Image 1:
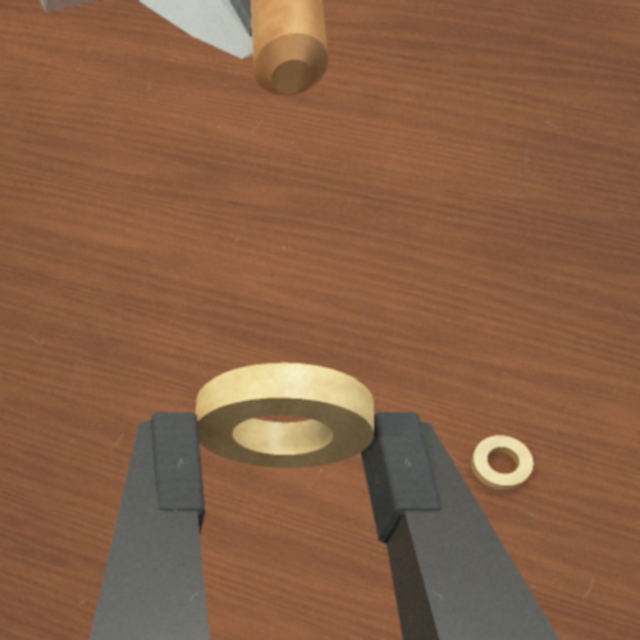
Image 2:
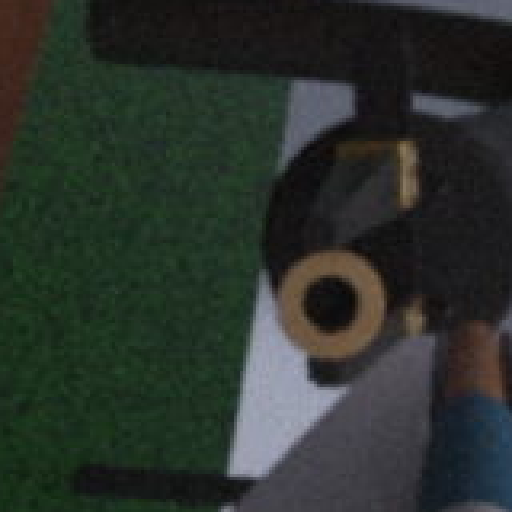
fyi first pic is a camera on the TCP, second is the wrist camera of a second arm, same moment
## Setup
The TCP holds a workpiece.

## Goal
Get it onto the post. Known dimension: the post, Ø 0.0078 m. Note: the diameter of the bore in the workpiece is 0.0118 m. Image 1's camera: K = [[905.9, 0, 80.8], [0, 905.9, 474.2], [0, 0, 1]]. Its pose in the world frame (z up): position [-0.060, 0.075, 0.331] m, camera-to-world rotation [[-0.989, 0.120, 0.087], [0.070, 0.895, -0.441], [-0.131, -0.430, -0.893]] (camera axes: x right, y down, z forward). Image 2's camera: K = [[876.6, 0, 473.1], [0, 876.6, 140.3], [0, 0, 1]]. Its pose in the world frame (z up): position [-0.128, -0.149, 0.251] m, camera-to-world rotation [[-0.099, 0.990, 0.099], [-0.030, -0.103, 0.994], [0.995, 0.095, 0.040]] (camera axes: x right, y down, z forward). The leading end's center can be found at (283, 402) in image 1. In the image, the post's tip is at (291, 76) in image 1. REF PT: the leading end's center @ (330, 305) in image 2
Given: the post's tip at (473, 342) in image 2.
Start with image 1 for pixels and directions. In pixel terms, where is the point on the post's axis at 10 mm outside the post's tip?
(296, 143)
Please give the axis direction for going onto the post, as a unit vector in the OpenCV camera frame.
[0.06, -0.88, 0.46]
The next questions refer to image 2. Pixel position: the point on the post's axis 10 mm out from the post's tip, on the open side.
(473, 331)
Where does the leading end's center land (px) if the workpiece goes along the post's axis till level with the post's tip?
(308, 326)
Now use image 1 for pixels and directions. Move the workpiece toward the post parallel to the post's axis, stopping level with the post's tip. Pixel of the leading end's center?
(275, 257)
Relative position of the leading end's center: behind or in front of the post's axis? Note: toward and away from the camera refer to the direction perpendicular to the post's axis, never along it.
Behind
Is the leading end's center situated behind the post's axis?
Yes
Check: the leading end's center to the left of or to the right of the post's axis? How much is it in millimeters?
Left, 3 mm
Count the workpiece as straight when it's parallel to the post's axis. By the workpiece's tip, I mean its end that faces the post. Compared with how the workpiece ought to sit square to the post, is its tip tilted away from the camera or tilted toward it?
Toward it
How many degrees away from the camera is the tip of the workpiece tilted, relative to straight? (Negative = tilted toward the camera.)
-6°
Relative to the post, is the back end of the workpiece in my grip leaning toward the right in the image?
No
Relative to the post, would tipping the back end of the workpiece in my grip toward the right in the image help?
Yes
